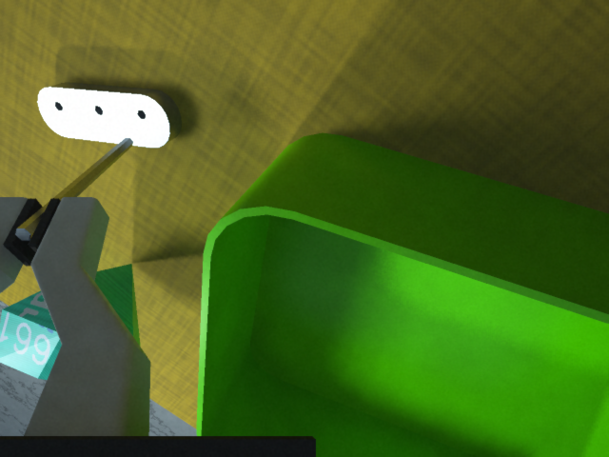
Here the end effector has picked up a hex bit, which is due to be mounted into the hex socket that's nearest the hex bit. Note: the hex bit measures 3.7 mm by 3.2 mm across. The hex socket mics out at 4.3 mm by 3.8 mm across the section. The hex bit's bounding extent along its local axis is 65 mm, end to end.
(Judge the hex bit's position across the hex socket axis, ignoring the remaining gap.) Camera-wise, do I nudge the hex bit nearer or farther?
farther
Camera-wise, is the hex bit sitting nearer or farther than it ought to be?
nearer
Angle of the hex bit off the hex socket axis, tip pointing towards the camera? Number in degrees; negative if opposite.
-16
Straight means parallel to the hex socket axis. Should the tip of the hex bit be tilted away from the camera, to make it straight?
No
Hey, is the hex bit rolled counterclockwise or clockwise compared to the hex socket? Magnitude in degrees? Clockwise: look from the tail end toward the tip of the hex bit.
Can't tell exactly from this view: somewhere between 5 degrees clockwise and 28 degrees counterclockwise. I'd look again from closer, or from another side.
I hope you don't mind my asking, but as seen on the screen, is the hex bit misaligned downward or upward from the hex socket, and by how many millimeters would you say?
Downward, 6.5 mm
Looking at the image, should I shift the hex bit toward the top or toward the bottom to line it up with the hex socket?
Shift it toward the top of the image.
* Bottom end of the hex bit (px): (129, 141)
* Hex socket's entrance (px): (141, 114)
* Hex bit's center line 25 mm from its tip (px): (99, 168)
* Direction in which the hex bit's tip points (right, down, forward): [0.00, -0.52, 0.86]
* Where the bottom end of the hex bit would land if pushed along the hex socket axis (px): (154, 127)
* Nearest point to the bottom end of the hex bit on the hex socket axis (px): (114, 127)
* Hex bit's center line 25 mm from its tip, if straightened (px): (78, 169)
